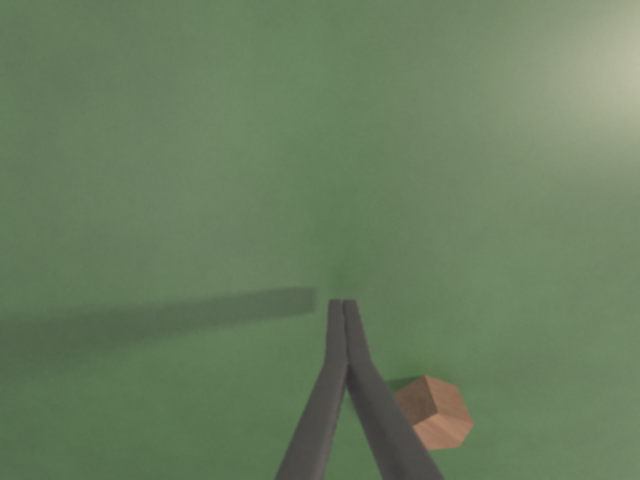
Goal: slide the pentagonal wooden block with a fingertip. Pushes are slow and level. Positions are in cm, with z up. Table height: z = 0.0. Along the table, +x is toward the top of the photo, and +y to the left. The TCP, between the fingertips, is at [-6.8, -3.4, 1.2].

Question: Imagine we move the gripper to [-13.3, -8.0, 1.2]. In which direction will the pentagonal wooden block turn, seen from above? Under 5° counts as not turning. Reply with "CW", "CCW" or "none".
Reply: none

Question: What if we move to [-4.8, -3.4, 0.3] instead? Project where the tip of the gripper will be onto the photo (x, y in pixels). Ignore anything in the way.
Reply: [342, 261]
